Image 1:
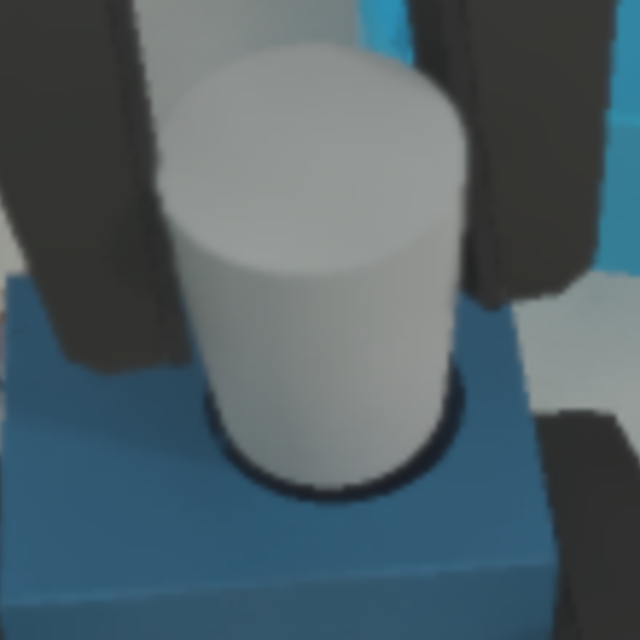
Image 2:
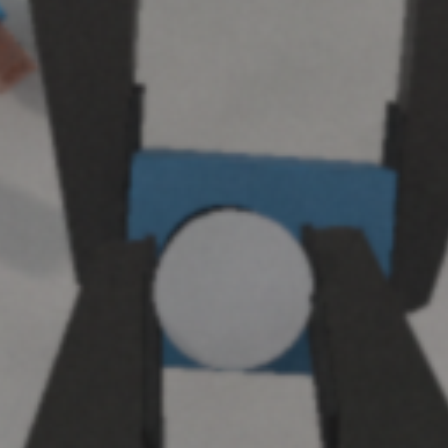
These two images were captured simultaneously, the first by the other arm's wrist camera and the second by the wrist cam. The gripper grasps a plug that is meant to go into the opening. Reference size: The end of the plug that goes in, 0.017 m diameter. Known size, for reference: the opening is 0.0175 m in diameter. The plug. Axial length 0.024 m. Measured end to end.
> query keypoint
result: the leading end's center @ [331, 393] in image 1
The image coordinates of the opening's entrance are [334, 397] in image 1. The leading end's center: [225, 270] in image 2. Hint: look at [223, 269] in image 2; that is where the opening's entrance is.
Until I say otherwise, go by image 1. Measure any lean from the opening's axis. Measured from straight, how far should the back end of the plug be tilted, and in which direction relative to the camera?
3°, away from the camera

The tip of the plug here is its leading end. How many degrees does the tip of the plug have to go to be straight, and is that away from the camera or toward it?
3°, toward the camera

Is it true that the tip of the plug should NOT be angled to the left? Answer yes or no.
no

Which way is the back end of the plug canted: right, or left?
It's canted left.

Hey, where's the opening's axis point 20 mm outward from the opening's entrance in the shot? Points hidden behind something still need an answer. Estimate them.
[327, 194]

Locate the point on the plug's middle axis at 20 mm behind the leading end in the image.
[314, 201]

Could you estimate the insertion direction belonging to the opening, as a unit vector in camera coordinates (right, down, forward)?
[0.01, 0.66, 0.75]

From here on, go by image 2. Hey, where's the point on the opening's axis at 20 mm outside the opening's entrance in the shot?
[224, 293]

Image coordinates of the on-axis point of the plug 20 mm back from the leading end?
[232, 286]

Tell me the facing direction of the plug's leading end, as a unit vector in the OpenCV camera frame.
[-0.10, 0.03, 0.99]

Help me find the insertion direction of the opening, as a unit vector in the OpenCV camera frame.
[-0.06, -0.02, 1.00]

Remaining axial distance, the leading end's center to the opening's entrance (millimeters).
1 mm

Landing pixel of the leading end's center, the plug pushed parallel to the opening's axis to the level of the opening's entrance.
[225, 269]

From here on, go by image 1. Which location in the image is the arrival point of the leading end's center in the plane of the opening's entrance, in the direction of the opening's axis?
[331, 398]

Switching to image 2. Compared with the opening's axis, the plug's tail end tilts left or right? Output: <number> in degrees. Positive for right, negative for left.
2
